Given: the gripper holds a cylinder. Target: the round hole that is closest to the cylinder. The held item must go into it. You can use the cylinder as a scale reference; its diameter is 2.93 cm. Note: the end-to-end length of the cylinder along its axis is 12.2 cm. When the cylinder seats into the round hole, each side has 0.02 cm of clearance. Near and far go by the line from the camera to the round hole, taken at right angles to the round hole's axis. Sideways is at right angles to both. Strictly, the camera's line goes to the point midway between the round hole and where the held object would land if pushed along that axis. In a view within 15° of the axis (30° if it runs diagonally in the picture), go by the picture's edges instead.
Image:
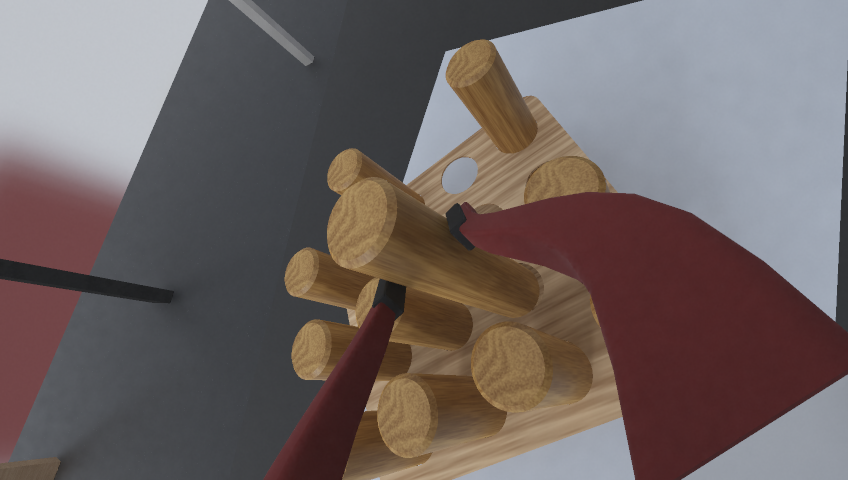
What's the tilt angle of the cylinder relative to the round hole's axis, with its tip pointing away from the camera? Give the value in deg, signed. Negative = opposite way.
-1
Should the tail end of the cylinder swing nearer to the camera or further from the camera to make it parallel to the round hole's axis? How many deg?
Nearer, 1 degree
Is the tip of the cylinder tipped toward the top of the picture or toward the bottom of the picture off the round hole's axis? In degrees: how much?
Up, 2 degrees
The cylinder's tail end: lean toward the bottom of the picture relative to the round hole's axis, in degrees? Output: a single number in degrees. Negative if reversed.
2
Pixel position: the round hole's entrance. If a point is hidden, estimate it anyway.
(517, 288)
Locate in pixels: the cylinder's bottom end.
(514, 291)
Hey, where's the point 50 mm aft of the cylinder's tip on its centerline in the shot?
(471, 272)
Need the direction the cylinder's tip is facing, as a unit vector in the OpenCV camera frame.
[0.59, 0.31, 0.75]
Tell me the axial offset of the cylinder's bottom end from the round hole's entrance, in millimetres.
1.9 mm
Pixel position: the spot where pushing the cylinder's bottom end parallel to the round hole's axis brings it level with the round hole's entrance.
(515, 292)
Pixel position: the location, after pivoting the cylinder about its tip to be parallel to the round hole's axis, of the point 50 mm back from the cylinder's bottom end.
(475, 269)
